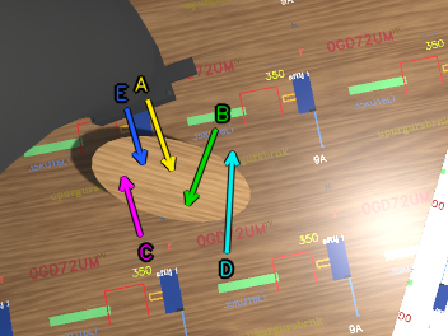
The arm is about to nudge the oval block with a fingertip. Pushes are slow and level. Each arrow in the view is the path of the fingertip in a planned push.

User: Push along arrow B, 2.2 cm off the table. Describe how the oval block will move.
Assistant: It slides, and turns clockwise by about 40° (seen from above).
